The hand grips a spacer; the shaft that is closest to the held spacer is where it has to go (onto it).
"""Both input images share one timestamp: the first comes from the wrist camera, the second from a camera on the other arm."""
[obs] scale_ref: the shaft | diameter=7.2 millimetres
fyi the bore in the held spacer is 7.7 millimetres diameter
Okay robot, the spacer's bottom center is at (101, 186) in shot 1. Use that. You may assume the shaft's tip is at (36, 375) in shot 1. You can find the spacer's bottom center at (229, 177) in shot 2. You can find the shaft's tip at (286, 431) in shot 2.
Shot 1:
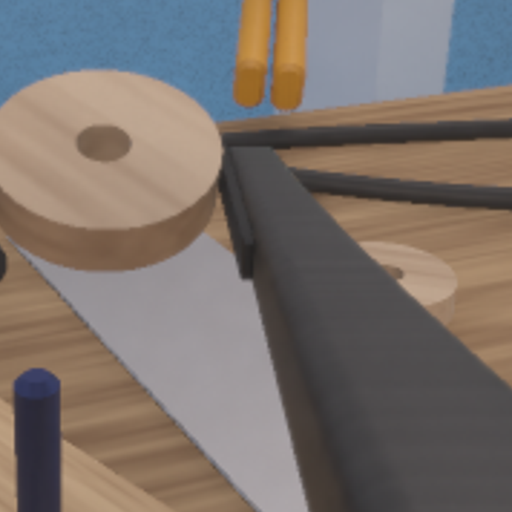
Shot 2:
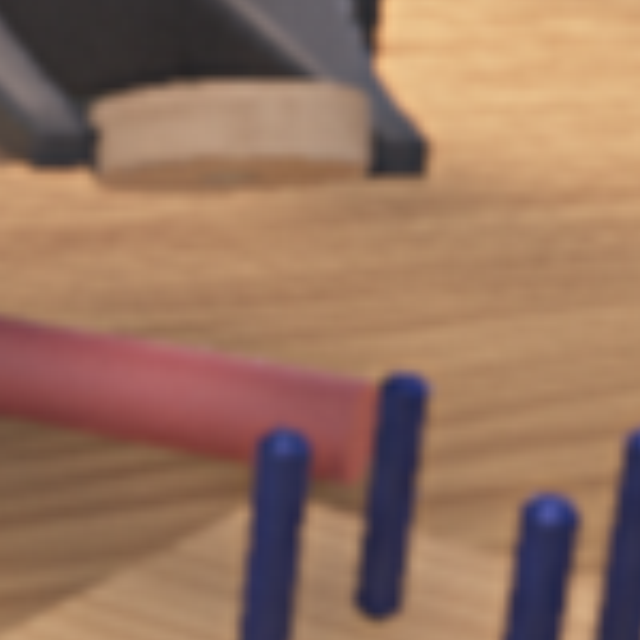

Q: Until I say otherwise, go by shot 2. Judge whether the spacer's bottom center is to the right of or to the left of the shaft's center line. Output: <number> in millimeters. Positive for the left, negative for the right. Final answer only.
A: 9.6
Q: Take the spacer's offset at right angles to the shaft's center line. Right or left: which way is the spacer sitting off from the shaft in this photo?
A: left
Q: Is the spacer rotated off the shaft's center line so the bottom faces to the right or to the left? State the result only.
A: Right
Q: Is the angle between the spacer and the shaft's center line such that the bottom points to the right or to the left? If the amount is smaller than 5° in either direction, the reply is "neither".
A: Right
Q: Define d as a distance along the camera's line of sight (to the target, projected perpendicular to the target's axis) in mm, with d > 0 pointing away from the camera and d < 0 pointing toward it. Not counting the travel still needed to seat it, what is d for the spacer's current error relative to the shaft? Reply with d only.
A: -2.6
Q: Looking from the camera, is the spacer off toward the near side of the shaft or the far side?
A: Near side
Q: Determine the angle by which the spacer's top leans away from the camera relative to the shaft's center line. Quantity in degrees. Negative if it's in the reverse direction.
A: 18
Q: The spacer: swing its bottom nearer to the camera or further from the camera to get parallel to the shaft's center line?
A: Further
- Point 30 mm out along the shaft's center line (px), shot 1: (31, 194)
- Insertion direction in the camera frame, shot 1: [0.00, 0.94, 0.34]
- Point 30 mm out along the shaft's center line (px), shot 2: (310, 191)
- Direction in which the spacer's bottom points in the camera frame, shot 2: [0.03, 1.00, 0.02]
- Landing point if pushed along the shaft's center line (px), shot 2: (207, 431)
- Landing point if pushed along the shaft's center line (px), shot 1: (101, 376)
